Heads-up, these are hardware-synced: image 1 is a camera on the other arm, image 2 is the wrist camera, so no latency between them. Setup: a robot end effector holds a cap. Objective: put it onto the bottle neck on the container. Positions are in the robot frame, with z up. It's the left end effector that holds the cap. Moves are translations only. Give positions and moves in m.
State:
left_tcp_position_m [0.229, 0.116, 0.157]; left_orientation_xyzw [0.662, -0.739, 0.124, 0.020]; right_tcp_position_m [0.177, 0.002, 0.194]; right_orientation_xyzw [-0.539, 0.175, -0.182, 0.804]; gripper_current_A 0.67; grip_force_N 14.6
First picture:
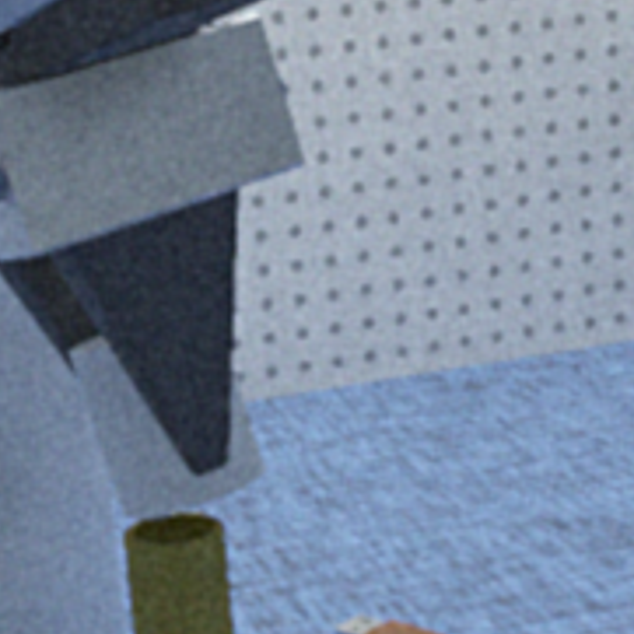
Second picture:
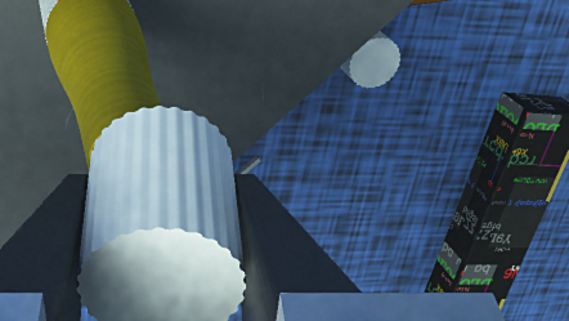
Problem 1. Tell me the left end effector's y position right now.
0.116
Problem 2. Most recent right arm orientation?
[-0.539, 0.175, -0.182, 0.804]
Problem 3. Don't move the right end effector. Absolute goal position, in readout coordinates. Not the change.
[0.177, 0.002, 0.194]
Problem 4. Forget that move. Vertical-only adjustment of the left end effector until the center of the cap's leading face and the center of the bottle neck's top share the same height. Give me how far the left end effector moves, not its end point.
[0.000, 0.000, -0.005]
